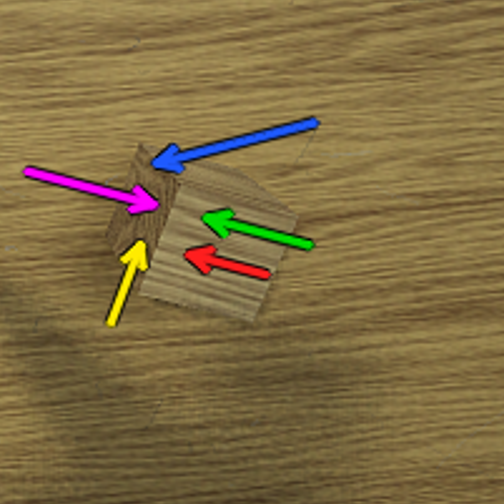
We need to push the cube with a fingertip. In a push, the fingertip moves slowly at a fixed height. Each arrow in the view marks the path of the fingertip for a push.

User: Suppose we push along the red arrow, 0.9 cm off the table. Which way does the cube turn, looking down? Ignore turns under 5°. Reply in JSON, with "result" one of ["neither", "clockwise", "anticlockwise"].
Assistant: {"result": "clockwise"}
